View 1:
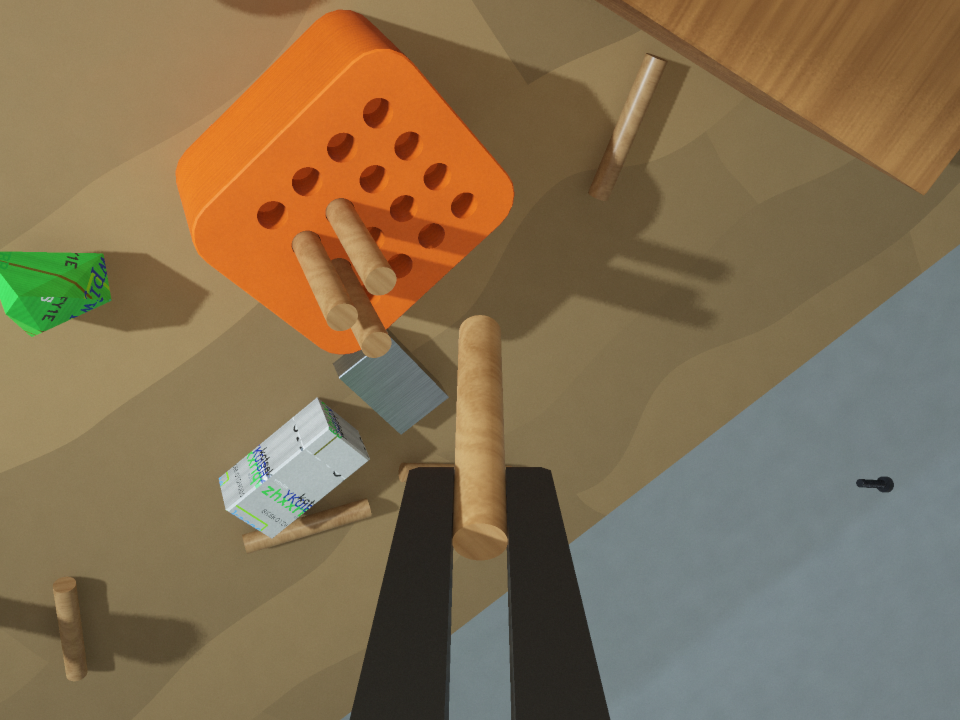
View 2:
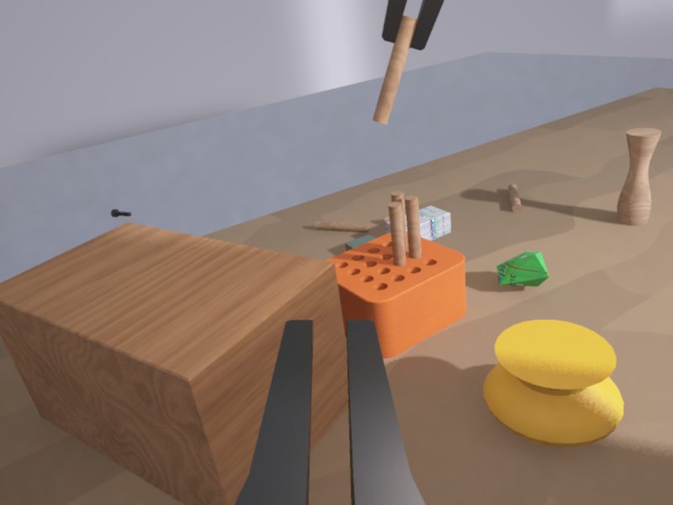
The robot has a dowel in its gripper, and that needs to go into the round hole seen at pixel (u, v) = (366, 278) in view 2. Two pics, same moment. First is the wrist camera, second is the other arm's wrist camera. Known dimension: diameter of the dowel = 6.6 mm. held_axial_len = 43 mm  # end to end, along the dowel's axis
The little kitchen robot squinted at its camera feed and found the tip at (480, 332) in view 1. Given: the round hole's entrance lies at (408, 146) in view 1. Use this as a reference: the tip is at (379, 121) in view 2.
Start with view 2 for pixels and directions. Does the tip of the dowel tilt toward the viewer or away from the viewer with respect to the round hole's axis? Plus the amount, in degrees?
Toward, 1°
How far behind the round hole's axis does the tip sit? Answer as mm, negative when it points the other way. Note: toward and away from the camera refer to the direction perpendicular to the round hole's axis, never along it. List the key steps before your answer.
View 2: tip at (379, 121), round hole at (366, 278)
View 1: tip at (480, 332), round hole at (408, 146)
Let g be the gap along the axis, d the offset away from view 2's camera, and s the offset to the right in view 2
s ≈ 13.5 mm
In view 2 it looks 66.8 mm out along the axis: 0.87 g + 0.49 d - 0.01 s = 66.8
In view 1 it looks -10.0 mm across the axis (right is positive): -0.55 d - 0.83 s = -10.0
Solving: g = 78.2 mm, d = -2.2 mm
So: -2.2
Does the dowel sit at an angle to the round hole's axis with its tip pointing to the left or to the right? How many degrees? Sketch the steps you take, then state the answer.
Tip at (379, 121)
30 mm back along its center line: (400, 49)
If it were straight, that would be at (373, 48)
The difference has a component of 27.4 px to the right
At about 2.48 px/mm, that's 27.4 / 2.48 = 11.0 mm
Its rear end leans asin(11.0 / 30) = 22° that way, so its tip points to the left
So: Left, 22°
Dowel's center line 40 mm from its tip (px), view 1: (480, 526)
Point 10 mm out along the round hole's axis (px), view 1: (422, 163)
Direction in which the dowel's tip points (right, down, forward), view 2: [-0.24, 0.87, 0.43]
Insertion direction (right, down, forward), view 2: [0.13, 0.89, 0.44]
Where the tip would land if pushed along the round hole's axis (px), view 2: (394, 278)
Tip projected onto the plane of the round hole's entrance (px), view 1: (350, 146)
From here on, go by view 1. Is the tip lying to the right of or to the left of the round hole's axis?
Left
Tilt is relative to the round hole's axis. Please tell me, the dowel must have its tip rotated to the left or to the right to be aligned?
To the left.
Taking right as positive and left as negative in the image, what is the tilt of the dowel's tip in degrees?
22°
